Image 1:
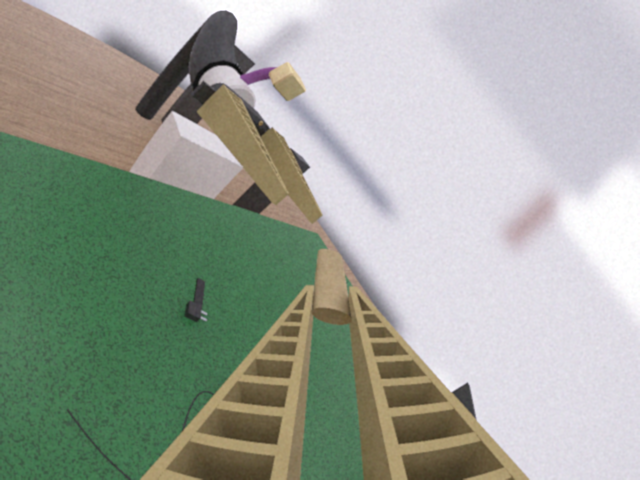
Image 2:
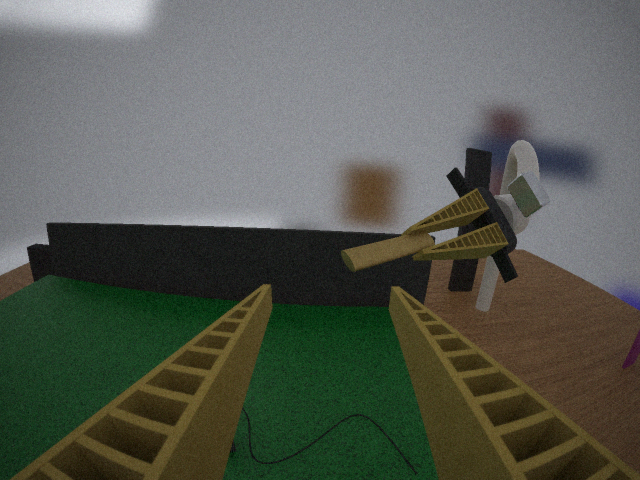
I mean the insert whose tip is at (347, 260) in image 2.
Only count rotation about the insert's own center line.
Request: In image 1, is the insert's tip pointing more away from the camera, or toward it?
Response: Away

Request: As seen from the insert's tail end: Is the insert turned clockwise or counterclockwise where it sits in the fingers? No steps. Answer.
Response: Clockwise
